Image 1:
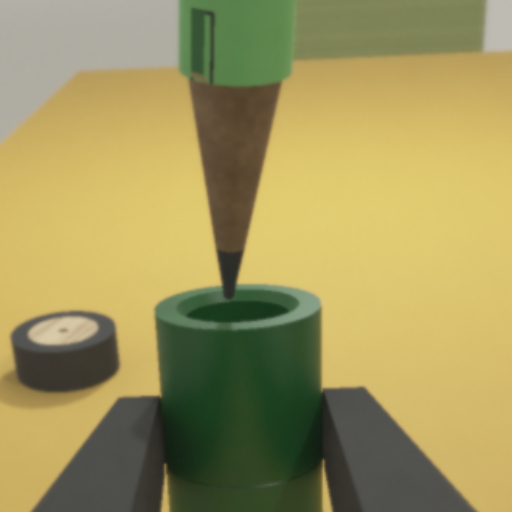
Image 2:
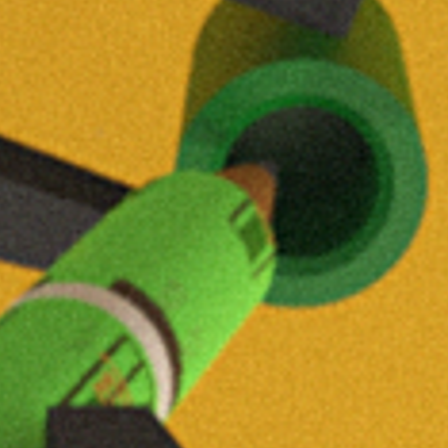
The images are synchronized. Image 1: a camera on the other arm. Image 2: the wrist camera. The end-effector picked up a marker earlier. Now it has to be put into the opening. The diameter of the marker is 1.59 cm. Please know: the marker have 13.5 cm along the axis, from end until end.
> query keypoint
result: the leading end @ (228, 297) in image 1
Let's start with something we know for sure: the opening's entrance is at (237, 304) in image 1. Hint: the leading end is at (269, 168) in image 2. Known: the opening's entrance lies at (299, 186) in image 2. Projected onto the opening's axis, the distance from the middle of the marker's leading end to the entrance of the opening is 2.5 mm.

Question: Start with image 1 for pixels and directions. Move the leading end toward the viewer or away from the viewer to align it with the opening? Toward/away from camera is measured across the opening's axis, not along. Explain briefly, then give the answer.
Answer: Image 1: leading end at (228, 297), opening at (237, 304)
Image 2: leading end at (269, 168), opening at (299, 186)
Let g be the gap along the axis, d the offset away from image 1's camera, and s the offset to the right in image 1
s ≈ -1.4 mm
In image 1 it looks 1.3 mm out along the axis: 0.96 g + 0.27 d = 1.3
In image 2 it looks -3.1 mm across the axis (right is positive): 0.92 d - 0.4 s = -3.1
Solving: g = 2.5 mm, d = -4.0 mm
Answer: away
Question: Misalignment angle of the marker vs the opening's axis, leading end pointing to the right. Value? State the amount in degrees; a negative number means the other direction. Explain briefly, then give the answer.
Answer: Leading end at (228, 297)
30 mm back along its center line: (234, 104)
If it were straight, that would be at (219, 97)
The difference has a component of 14.3 px to the right
At about 6.94 px/mm, that's 14.3 / 6.94 = 2.1 mm
Its tail end leans asin(2.1 / 30) = 4° that way, so its leading end points to the left
Answer: -4
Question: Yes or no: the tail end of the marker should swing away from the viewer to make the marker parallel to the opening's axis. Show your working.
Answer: If it were straight, the marker would be seen about 75° from end-on
It's seen about 64° from end-on
Its tail end leans 75 - 64 = 11° toward the viewer, so its leading end points away from the viewer
Answer: yes
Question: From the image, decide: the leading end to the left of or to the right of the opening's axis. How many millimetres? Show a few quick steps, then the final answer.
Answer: Leading end at (228, 297), opening at (237, 304)
Gap along the axis ≈ 2.5 mm
Pushed straight in, it lands at (229, 312)
Its miss has a component of 8.4 px to the left
Scale that way ≈ 6.21 px/mm
Offset = 8.4 / 6.21 = 1.4 mm
Answer: left, 1.4 mm
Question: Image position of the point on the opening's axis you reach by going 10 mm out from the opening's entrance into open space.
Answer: (234, 243)
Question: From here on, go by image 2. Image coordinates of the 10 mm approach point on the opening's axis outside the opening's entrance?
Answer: (300, 210)
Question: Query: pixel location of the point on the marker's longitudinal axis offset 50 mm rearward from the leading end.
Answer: (149, 297)
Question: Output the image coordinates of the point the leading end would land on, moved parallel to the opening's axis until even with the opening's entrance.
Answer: (269, 162)
